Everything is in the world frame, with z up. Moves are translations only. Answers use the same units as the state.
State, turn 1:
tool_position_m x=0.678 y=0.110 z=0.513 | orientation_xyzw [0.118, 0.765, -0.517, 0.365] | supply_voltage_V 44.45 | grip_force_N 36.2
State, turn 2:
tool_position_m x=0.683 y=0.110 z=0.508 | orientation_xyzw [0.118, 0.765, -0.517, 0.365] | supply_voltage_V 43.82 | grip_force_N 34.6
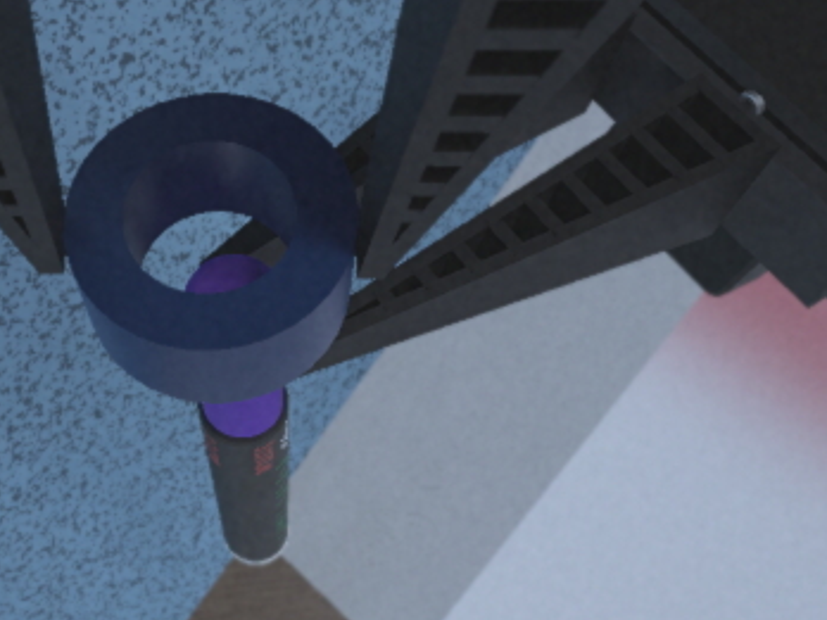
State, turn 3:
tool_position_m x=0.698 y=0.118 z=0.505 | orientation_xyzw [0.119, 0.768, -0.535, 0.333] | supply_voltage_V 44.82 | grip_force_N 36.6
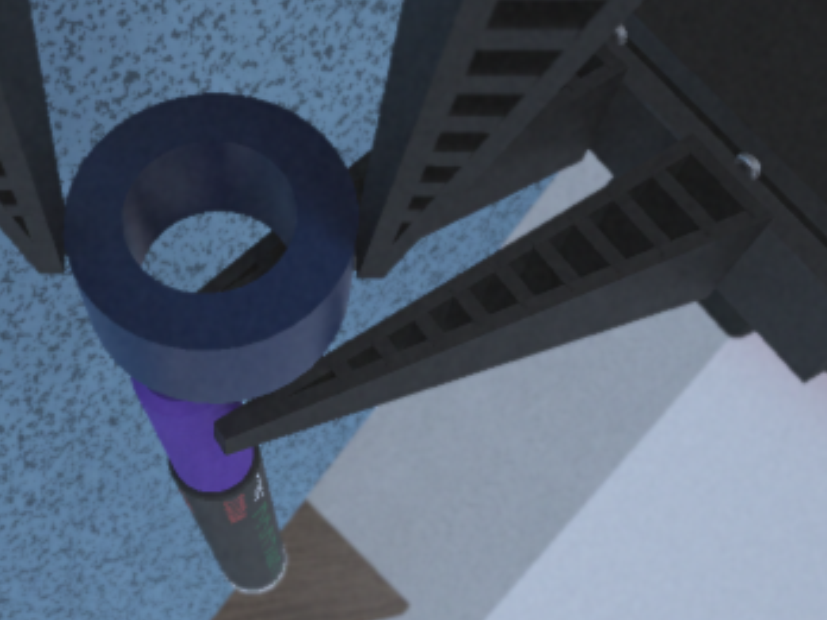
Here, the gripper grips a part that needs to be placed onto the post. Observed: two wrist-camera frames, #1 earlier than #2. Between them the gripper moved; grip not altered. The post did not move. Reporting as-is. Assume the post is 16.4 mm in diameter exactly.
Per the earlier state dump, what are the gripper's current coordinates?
x=0.698 y=0.118 z=0.505

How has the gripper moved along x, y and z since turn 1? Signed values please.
x=0.020 y=0.008 z=-0.008
